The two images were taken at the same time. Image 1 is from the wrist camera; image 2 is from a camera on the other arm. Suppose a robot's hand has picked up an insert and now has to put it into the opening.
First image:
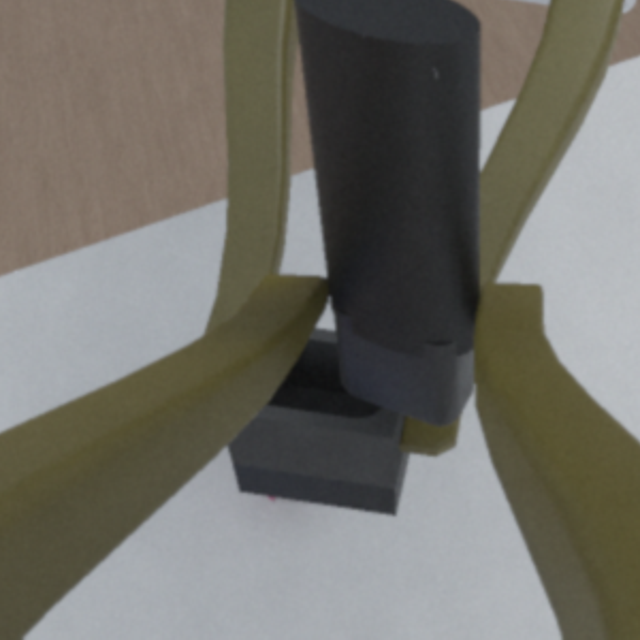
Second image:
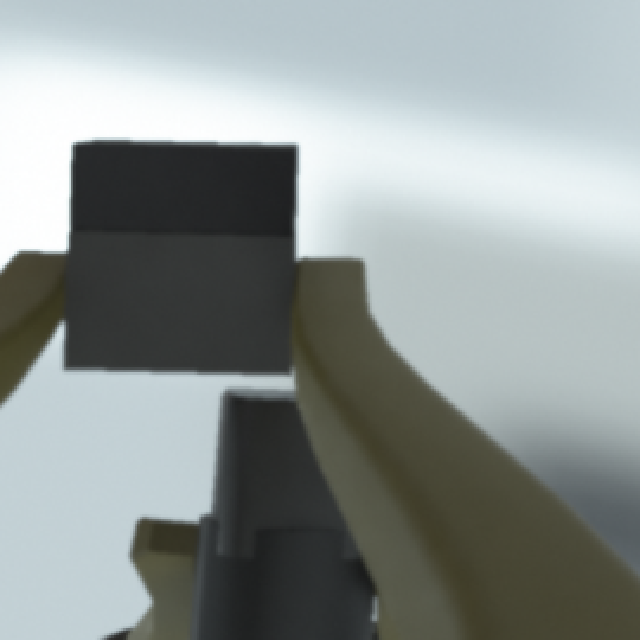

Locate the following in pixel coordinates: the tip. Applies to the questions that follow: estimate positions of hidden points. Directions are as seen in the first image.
x=407, y=387

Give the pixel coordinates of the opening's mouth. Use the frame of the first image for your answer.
x=319, y=376

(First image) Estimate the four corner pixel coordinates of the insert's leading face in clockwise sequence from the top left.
x=367, y=345, x=476, y=383, x=450, y=431, x=338, y=390

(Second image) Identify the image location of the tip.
x=300, y=394

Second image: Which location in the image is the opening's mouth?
x=184, y=358

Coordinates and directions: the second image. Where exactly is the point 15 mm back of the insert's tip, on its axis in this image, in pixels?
x=289, y=533

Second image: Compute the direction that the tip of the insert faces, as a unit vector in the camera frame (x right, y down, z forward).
[0.07, -0.99, 0.14]

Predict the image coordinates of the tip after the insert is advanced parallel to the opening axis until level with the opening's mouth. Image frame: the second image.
x=301, y=357

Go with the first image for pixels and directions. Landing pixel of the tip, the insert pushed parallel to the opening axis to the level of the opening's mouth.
x=408, y=402

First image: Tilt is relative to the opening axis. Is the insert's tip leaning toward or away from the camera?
It's leaning toward the camera.

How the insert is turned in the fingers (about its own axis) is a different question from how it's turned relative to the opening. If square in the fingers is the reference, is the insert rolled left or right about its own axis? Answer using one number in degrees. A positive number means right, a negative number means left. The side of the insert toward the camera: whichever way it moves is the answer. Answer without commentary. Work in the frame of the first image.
-21

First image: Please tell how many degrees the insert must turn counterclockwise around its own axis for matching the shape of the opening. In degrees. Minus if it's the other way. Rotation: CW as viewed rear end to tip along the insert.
15

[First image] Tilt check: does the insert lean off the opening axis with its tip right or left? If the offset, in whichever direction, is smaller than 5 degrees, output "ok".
ok

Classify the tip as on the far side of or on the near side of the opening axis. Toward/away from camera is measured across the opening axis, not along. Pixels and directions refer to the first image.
Near side

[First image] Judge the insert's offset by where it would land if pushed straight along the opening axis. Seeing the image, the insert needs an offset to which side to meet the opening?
The left

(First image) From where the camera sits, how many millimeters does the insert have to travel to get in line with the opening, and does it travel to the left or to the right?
12 mm, to the left

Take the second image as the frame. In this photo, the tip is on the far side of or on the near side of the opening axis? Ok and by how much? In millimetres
1 mm to the far side

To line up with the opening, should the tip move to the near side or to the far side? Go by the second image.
Near side

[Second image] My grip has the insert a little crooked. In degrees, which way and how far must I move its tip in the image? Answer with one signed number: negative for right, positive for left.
3°
